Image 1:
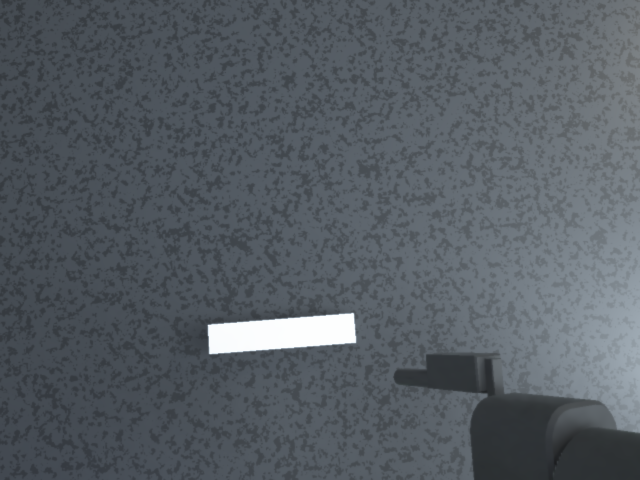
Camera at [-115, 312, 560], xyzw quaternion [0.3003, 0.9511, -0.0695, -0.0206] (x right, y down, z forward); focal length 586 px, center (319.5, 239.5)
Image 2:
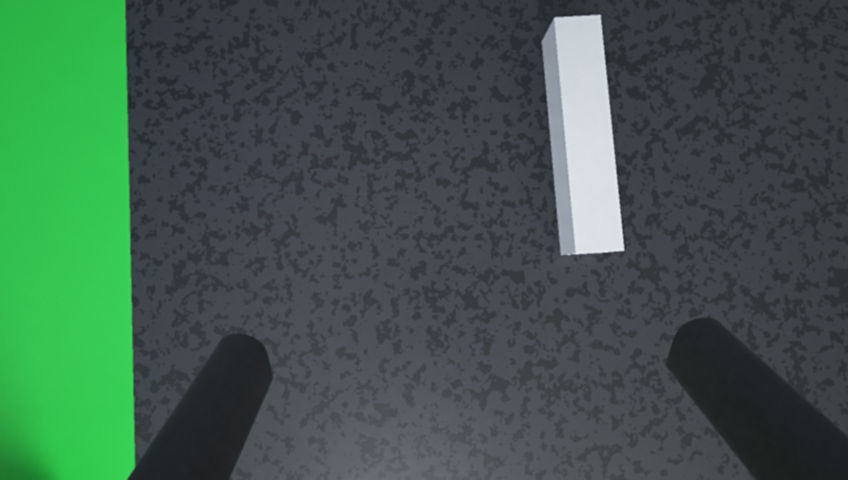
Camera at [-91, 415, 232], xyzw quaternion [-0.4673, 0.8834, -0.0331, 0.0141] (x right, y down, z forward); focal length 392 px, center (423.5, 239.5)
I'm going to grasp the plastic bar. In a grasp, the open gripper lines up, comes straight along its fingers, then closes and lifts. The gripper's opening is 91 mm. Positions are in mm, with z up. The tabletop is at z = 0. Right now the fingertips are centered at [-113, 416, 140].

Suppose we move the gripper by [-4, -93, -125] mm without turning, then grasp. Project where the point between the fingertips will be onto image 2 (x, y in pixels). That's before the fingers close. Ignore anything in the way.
[582, 213]

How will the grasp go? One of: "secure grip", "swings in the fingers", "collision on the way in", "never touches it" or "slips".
secure grip
